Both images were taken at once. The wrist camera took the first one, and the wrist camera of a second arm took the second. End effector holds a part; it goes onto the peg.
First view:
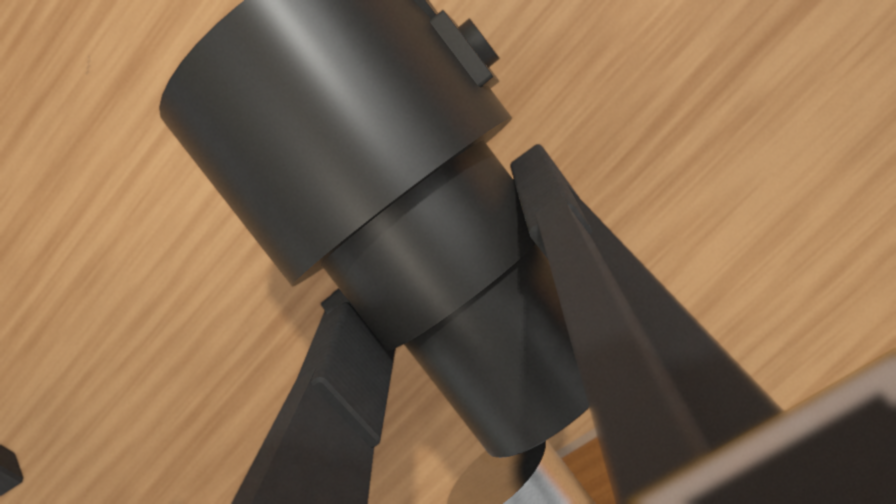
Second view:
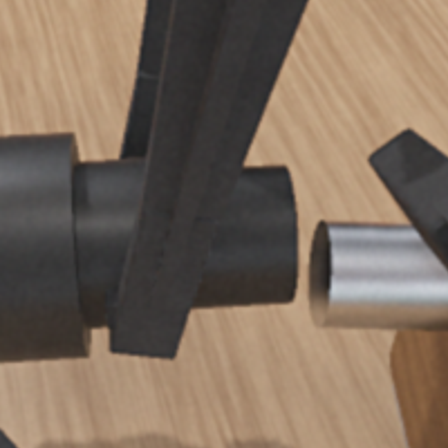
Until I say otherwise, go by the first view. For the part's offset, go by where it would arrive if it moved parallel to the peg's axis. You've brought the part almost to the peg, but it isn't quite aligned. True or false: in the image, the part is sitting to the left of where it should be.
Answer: False

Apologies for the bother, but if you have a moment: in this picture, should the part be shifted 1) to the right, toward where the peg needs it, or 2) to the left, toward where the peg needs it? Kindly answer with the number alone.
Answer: 2

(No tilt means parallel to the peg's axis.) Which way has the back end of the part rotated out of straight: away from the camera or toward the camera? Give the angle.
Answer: Away from the camera, 6°
